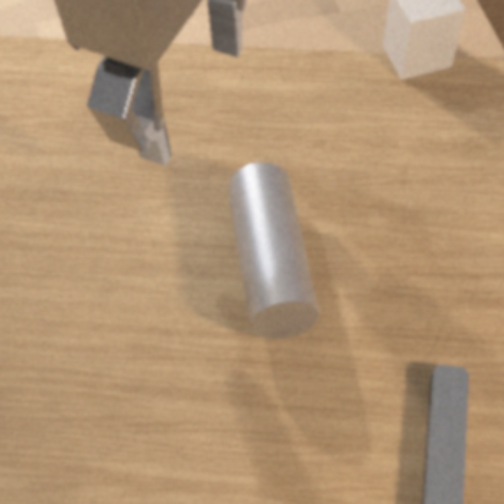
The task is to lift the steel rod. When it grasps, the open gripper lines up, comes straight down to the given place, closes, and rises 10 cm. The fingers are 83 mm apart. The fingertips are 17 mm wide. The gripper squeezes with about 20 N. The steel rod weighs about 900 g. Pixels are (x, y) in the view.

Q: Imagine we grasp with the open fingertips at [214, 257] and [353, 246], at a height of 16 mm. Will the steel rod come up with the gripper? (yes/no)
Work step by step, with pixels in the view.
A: Way in: clear.
The fingers overlap it by 22 mm from their tips.
Width at the pads: 39 mm
Once gripped, the pads press on it head-on.
Weight: about 900 g
Center of mass: [271, 250], 0 mm horizontally from the middle of where it's gripped
The pads can hold that.
Answer: yes
